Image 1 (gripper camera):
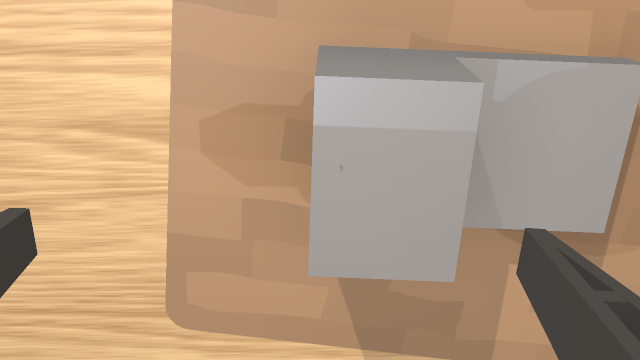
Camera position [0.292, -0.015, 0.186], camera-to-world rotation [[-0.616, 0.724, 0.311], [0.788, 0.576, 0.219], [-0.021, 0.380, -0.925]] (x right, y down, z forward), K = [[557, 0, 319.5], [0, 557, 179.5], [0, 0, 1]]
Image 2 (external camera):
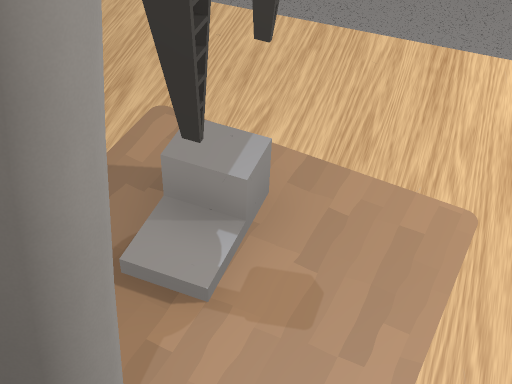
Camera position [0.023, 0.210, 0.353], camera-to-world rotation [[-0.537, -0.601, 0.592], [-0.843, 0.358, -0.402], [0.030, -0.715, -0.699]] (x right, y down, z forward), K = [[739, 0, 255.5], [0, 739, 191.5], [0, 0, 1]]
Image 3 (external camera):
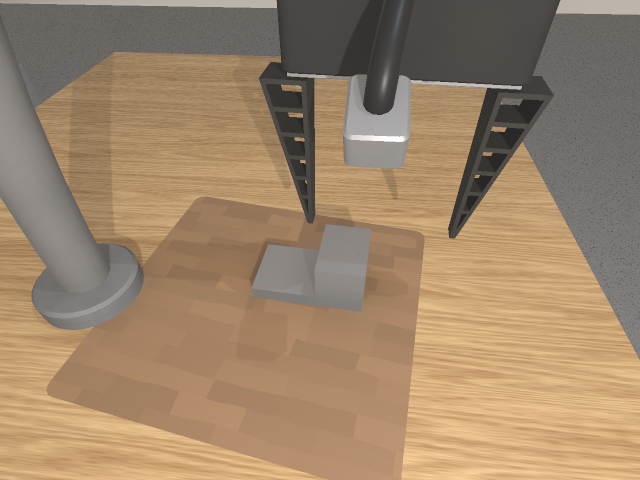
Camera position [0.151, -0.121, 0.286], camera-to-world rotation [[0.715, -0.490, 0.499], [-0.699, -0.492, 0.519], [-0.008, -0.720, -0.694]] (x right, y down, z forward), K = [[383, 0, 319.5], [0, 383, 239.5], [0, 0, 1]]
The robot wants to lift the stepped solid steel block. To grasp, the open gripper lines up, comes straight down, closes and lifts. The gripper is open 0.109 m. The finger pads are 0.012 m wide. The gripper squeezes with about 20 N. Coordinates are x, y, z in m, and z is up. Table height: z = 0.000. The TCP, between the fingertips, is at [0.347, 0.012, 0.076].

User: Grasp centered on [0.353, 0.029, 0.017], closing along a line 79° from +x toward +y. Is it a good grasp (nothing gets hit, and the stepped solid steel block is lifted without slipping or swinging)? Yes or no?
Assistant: No
